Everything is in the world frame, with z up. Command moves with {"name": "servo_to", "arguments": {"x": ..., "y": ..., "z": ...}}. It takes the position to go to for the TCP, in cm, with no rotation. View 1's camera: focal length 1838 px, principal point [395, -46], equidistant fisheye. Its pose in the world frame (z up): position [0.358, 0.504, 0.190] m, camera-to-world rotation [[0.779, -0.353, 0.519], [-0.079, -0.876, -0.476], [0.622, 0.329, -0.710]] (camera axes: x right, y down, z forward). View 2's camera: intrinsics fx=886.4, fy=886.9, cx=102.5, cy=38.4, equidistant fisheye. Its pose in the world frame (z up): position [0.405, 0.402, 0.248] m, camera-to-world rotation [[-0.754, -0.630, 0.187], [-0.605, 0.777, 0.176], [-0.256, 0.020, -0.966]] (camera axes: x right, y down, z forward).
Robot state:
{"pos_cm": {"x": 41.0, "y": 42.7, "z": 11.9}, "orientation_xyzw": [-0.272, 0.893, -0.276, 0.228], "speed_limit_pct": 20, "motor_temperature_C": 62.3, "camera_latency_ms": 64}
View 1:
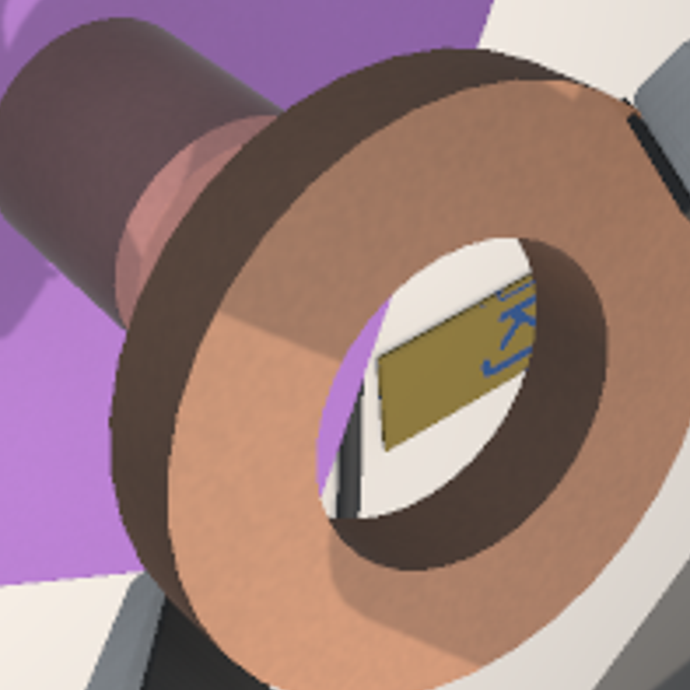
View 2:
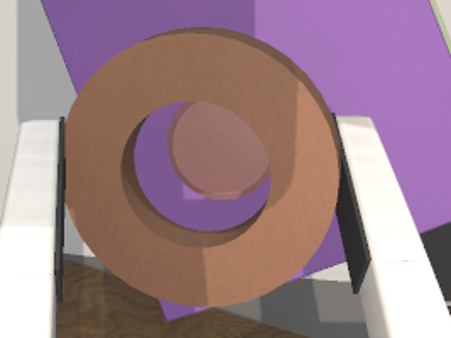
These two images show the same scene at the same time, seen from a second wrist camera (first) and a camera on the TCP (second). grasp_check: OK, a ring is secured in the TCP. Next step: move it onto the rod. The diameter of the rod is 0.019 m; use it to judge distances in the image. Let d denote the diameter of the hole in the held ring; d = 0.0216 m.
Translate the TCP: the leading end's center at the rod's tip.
{"name": "servo_to", "arguments": {"x": 41.0, "y": 42.7, "z": 10.2}}
